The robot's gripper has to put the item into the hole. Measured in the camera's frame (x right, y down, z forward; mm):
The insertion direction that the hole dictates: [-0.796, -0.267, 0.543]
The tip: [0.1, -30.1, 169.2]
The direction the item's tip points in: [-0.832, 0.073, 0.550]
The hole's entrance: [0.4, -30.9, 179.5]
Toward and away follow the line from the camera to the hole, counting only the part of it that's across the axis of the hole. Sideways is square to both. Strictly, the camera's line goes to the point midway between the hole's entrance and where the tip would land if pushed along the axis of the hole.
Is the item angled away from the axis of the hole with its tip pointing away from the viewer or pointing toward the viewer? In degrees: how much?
Toward, 1°
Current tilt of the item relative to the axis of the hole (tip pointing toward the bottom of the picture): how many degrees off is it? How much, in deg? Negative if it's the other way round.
20
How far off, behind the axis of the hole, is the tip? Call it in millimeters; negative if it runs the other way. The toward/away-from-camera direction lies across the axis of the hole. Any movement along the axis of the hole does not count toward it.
-8.6
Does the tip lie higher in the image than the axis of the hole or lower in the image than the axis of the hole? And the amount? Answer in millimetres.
Higher, 0.9 mm
